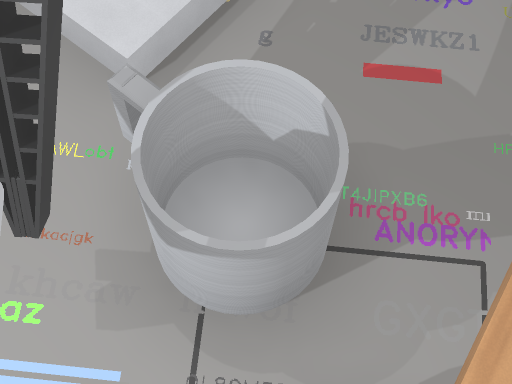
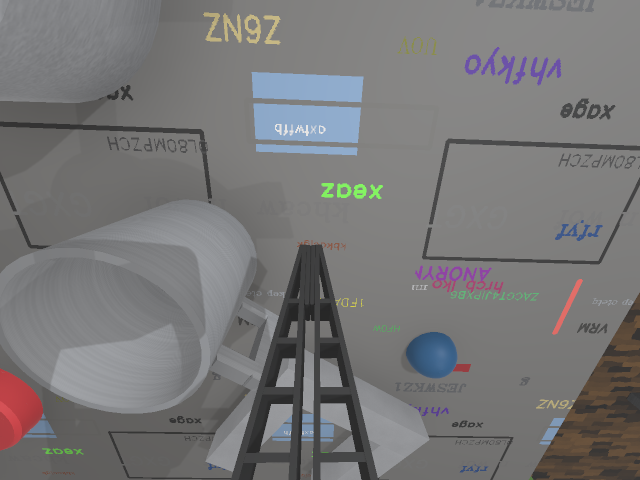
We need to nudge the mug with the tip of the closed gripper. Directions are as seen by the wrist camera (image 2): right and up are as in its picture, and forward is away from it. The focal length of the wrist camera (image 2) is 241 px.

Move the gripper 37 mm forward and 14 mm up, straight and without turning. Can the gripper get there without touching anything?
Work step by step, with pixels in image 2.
Path of the gripper's tip: (311, 255) to (312, 228)
Height above the table: 52 mm to 13 mm
Nothing is in the way.
Answer: Yes.

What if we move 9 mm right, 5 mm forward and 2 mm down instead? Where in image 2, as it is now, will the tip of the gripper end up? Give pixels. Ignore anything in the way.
(329, 258)

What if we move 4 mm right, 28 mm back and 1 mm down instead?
(318, 263)

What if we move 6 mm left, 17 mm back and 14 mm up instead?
(294, 221)

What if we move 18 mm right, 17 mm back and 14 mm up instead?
(356, 222)

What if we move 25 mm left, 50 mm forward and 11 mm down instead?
(277, 266)

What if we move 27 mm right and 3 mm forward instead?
(368, 254)
